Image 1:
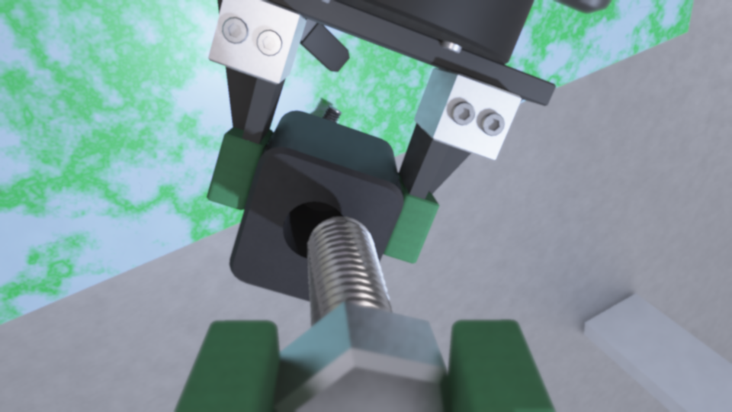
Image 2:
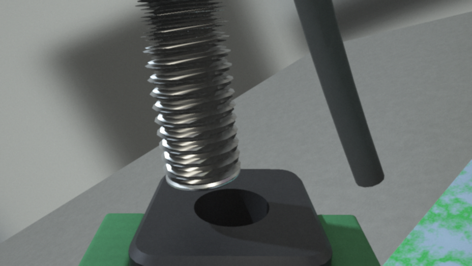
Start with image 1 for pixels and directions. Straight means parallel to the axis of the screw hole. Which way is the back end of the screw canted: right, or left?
It's canted right.
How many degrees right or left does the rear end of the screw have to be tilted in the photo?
6° left.
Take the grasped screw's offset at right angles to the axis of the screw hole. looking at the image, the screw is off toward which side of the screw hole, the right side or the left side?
the right side
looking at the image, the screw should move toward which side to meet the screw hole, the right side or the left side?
the left side
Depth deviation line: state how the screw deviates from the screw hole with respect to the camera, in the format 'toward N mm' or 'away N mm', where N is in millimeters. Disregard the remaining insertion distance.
toward 1.7 mm
